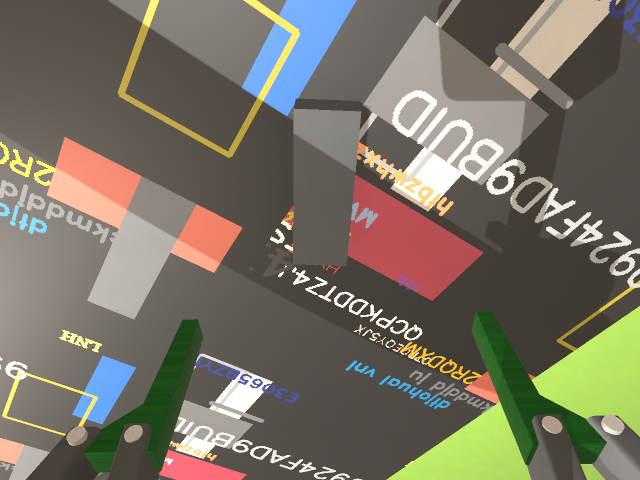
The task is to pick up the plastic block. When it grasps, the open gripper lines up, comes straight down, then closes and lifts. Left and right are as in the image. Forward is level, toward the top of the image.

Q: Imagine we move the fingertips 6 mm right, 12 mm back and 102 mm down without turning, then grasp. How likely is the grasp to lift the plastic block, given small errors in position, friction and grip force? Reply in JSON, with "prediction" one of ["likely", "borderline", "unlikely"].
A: {"prediction": "likely"}

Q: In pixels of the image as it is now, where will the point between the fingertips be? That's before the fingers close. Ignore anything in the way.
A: (340, 209)
